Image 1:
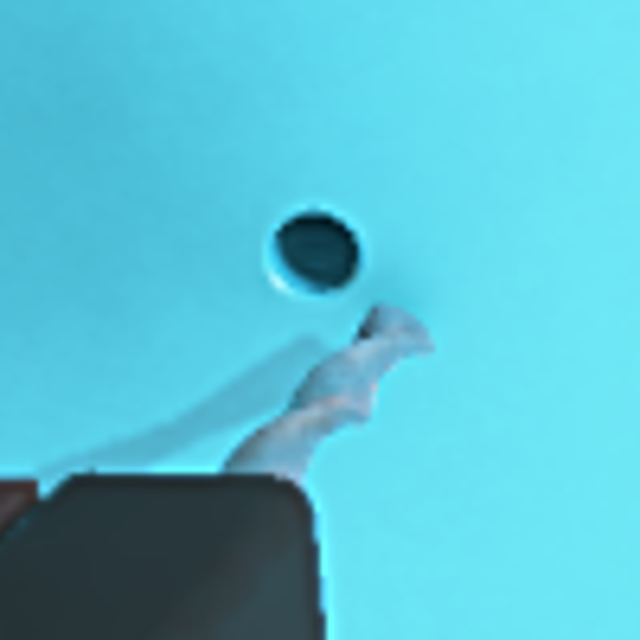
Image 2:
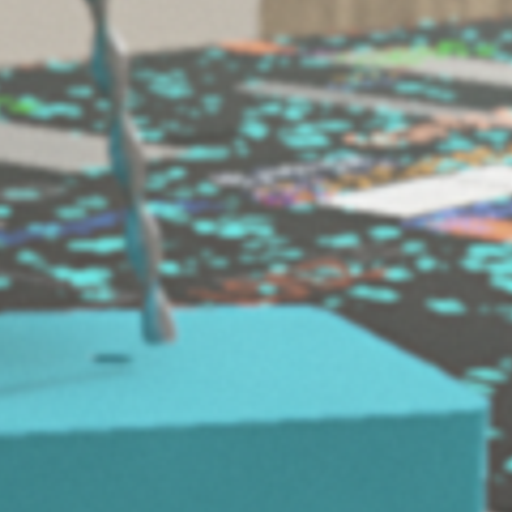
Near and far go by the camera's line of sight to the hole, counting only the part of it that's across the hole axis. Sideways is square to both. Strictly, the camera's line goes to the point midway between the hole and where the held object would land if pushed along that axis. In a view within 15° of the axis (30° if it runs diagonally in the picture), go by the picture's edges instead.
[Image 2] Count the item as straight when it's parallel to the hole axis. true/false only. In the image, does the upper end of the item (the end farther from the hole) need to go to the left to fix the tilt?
false
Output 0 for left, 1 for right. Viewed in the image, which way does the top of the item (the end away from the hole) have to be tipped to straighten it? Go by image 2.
1
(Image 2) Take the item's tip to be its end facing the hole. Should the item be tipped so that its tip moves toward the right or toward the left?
Its tip should move toward the left.
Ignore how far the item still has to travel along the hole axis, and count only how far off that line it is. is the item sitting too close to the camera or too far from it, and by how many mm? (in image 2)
too close to the camera, 1 mm
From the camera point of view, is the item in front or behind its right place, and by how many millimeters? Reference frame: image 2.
In front, 1 mm
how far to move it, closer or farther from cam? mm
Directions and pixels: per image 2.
farther, 1 mm
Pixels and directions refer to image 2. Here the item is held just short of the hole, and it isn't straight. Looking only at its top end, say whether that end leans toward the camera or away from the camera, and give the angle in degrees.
Toward the camera, 3°
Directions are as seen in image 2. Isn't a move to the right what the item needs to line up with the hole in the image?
No
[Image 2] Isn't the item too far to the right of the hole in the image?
Yes
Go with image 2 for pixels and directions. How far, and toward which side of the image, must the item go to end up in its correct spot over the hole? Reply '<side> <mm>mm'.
left 4mm
